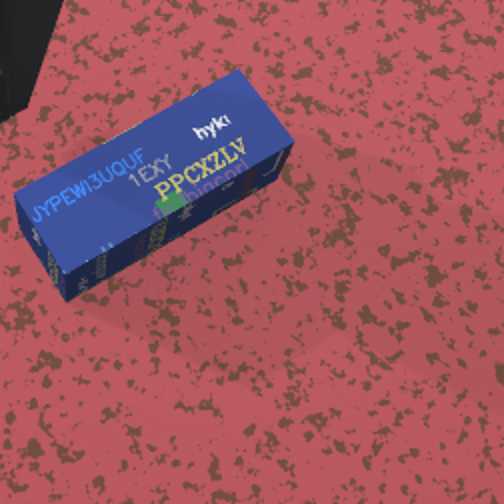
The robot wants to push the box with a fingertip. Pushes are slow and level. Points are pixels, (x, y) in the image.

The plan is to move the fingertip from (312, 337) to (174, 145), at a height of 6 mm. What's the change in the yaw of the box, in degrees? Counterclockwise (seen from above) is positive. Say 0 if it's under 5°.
39
